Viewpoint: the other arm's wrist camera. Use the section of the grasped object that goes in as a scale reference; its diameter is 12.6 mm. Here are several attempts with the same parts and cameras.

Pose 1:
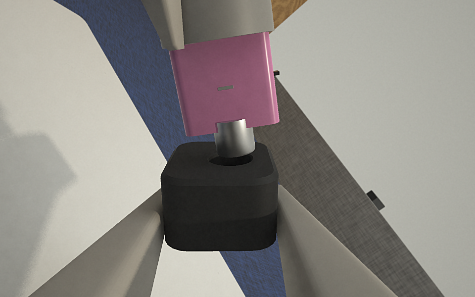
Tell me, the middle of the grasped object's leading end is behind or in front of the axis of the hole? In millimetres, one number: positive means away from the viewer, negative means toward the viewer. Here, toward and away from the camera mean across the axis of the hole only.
-1.5

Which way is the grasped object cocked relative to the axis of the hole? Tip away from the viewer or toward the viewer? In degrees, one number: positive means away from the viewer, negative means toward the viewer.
-1

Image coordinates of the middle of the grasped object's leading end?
[236, 151]

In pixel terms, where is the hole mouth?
[230, 157]

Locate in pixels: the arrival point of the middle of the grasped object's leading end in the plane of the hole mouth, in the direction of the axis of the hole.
[236, 159]

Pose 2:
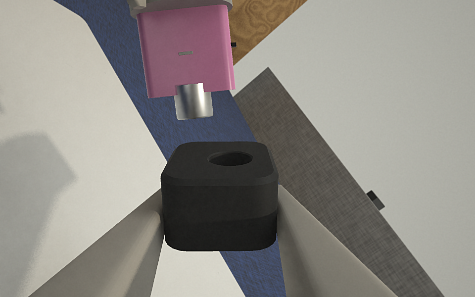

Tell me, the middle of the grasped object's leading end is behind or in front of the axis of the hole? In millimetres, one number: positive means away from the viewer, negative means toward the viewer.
+9.8

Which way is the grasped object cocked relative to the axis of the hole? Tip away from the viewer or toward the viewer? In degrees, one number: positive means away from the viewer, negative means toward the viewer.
-9

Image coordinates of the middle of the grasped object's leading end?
[195, 117]

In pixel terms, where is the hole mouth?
[230, 157]

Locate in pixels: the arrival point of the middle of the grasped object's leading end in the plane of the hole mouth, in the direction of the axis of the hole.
[196, 149]

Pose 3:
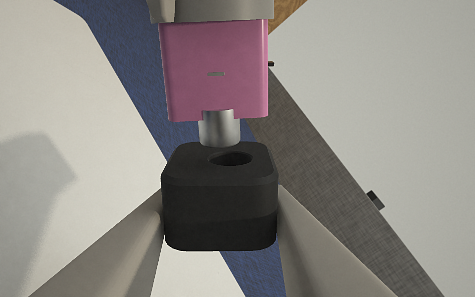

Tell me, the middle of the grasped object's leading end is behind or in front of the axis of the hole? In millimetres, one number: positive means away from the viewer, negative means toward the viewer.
-5.5

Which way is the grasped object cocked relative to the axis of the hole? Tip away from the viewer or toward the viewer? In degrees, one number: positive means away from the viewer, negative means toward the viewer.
+3

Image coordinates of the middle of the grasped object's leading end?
[220, 141]

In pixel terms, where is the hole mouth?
[230, 157]

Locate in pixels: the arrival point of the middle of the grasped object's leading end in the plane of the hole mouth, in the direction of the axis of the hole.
[220, 163]
